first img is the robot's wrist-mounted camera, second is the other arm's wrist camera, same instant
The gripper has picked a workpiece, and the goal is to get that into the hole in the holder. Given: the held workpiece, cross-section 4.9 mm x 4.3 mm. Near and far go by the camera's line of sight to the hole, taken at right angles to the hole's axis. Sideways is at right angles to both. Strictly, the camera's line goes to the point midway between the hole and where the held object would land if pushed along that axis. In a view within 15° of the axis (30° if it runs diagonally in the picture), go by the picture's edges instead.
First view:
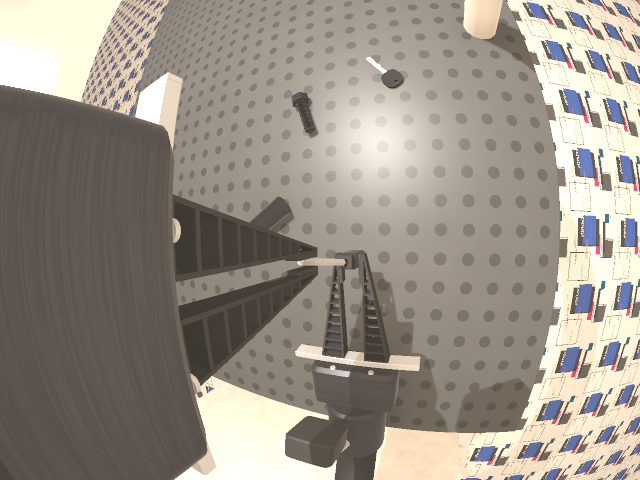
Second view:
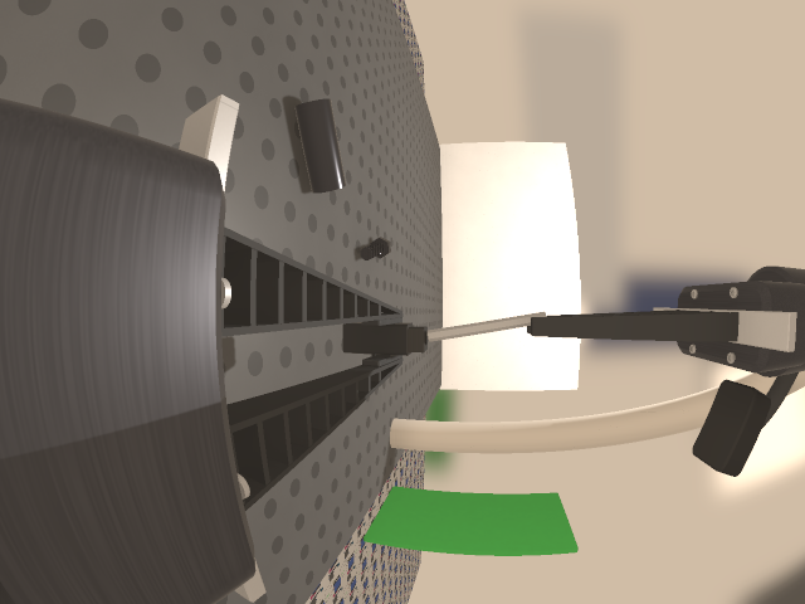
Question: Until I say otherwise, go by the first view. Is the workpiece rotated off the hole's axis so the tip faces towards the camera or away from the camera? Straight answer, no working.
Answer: Towards

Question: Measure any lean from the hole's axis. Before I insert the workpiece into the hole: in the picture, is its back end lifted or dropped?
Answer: Lifted

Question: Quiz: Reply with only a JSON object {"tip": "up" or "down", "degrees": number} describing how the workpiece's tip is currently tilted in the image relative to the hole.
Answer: {"tip": "down", "degrees": 9}

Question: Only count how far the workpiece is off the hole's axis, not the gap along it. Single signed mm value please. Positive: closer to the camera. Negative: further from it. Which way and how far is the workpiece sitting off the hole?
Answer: -1.2

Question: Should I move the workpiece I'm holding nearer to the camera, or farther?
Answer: I should move it nearer.

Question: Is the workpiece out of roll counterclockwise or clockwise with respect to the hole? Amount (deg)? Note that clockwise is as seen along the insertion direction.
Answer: Unclear from this view: somewhere between 27° clockwise and 7° counterclockwise. I'd look again from closer, or from another side.
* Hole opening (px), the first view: (344, 262)
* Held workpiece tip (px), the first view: (342, 262)
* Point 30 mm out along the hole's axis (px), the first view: (330, 268)
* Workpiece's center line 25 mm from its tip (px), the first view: (325, 261)
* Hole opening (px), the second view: (426, 339)
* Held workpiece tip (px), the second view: (427, 336)
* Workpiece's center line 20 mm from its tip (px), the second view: (474, 328)
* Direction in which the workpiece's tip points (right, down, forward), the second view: [-0.98, 0.15, 0.11]
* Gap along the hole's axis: 0.5 mm
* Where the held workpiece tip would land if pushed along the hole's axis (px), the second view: (426, 336)
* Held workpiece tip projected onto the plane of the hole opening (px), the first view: (343, 262)

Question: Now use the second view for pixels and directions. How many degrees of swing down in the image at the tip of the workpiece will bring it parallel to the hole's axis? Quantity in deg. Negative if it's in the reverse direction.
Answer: -10

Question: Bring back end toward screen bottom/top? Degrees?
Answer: Toward screen bottom, 10°

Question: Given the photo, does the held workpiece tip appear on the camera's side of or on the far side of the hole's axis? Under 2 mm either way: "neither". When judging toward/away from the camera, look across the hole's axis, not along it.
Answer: neither
